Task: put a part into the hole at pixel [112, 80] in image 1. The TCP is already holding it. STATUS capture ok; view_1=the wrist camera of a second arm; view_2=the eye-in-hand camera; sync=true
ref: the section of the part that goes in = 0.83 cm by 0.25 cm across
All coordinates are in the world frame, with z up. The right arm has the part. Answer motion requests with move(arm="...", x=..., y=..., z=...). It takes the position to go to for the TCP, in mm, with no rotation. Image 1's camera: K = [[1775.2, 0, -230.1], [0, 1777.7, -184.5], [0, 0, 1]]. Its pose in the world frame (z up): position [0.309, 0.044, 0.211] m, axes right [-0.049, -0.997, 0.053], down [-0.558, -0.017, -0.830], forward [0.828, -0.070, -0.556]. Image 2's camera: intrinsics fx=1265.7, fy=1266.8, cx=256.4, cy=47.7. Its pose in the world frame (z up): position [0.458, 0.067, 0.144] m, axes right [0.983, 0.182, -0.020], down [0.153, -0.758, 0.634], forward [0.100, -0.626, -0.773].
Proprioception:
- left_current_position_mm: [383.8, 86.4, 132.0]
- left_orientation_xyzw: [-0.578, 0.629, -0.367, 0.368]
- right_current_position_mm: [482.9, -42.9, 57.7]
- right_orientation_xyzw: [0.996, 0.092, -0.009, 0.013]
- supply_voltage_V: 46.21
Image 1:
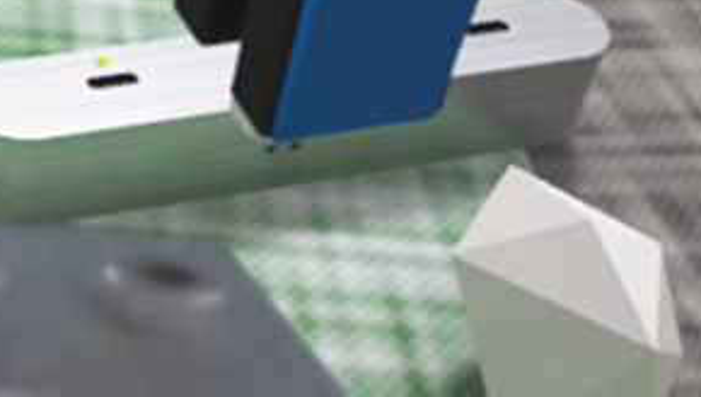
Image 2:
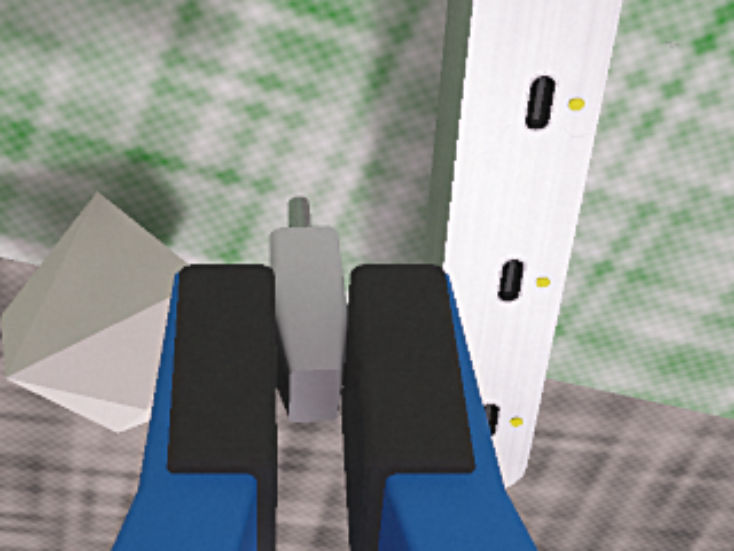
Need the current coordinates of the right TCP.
[482.9, -42.9, 57.7]

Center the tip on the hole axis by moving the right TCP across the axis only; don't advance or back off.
move(arm="right", x=509.6, y=-27.6, z=57.7)

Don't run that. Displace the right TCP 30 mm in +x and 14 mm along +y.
move(arm="right", x=512.9, y=-28.9, z=57.7)
